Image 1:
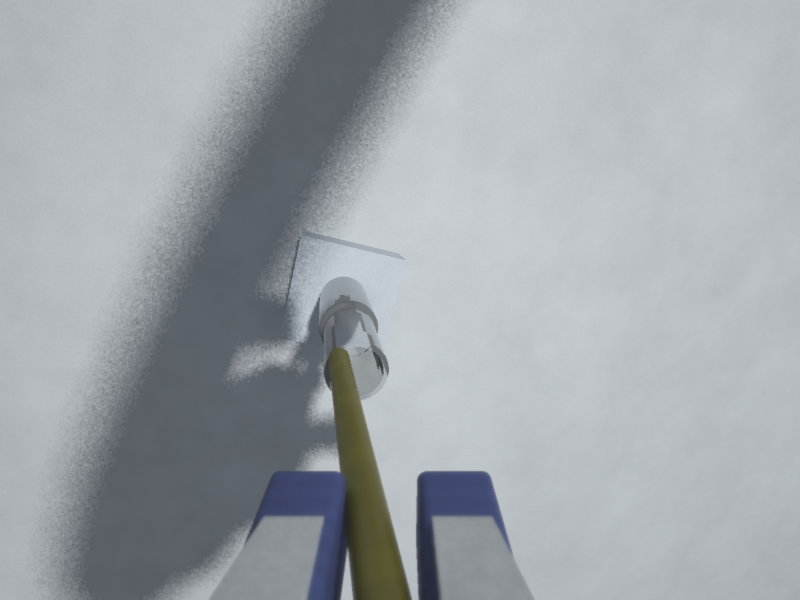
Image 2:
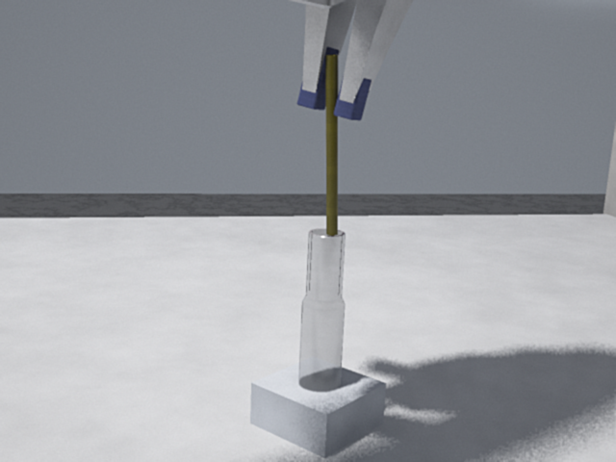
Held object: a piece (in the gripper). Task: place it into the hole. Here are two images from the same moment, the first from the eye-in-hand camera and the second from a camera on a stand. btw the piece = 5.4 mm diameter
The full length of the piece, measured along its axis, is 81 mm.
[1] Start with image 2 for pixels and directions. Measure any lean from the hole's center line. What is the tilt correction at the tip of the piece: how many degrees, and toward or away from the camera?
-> 3° toward the camera
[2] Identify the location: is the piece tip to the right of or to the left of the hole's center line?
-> Right
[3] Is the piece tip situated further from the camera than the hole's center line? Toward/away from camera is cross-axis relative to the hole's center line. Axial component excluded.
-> No
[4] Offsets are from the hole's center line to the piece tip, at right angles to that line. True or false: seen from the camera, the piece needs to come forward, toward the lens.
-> False
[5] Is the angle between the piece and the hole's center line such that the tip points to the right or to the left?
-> Right
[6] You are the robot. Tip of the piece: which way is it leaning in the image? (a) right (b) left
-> a
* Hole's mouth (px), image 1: [357, 372]
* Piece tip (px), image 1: [338, 357]
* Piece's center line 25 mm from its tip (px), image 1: [345, 397]
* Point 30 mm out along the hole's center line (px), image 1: [368, 437]
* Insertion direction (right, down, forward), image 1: [-0.18, -0.26, 0.95]
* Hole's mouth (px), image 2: [327, 232]
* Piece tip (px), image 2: [332, 234]
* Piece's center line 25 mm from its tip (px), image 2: [332, 181]
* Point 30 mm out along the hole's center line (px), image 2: [330, 169]
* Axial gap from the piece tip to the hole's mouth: 0.8 mm
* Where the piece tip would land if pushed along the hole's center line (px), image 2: [331, 235]
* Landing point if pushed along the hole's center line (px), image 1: [338, 356]
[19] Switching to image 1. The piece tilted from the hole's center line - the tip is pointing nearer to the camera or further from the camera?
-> Further
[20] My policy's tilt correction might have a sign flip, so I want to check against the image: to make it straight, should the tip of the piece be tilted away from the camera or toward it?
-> The tip should be tilted toward the camera.
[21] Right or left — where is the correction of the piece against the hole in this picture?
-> Right
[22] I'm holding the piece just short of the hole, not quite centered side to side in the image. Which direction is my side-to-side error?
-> Leftward.
